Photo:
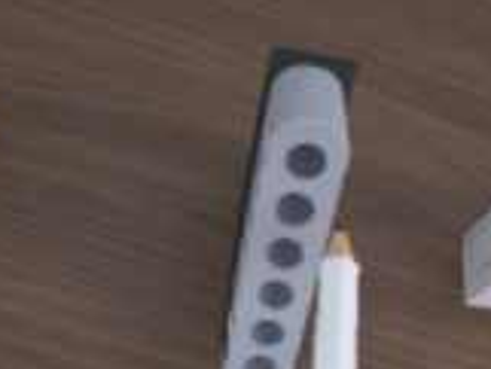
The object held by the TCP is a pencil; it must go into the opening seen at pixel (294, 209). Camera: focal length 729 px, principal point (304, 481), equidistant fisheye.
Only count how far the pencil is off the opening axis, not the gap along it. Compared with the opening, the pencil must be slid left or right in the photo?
Left
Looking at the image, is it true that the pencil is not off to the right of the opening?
No
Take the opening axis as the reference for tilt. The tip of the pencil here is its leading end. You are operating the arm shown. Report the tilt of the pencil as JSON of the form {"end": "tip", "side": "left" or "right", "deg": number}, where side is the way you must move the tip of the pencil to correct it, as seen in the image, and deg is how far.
{"end": "tip", "side": "left", "deg": 4}
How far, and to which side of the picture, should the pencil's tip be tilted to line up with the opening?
4° to the left
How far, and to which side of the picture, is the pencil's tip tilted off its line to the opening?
4° to the right
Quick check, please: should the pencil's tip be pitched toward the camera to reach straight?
No
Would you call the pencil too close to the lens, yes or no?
No
